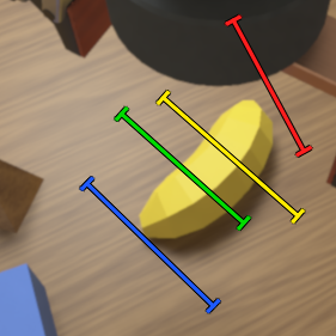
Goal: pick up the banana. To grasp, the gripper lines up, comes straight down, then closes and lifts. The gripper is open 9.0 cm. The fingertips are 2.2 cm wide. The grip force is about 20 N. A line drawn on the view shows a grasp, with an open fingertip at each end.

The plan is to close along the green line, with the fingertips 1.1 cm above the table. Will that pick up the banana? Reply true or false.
true
